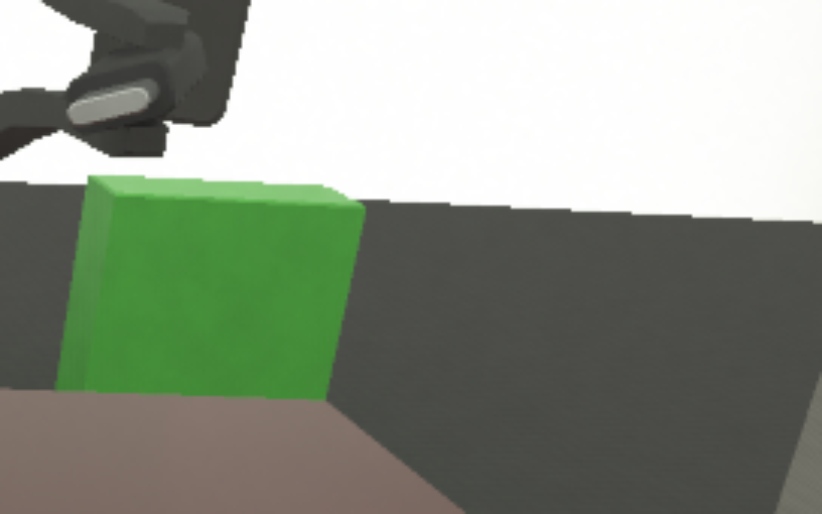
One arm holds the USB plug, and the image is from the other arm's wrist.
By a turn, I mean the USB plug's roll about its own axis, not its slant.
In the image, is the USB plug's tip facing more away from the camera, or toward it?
toward

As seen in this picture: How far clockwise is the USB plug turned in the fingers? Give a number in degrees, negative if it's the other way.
-20
